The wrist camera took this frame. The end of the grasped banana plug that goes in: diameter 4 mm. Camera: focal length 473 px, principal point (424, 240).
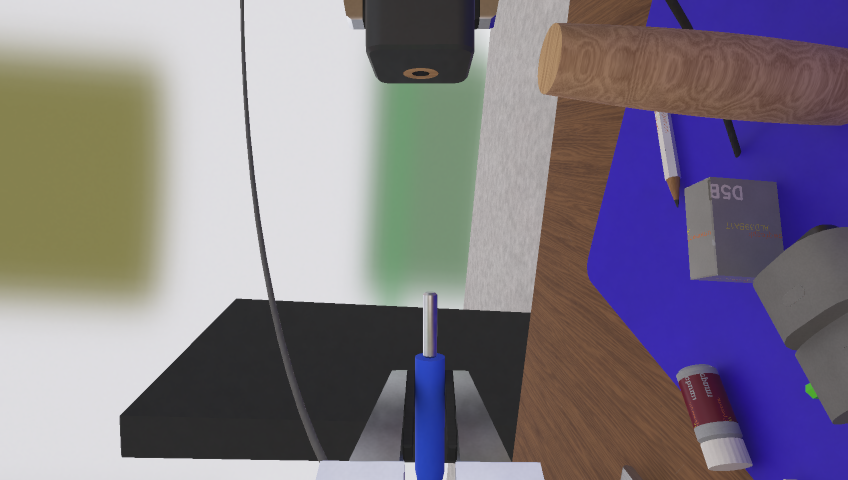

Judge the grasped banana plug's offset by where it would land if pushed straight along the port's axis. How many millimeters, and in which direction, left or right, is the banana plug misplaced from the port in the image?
2.6 mm, right

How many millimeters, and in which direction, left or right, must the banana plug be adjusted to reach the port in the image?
2.6 mm, left

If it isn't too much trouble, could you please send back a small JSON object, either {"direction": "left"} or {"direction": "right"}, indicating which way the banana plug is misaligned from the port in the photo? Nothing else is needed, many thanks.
{"direction": "right"}
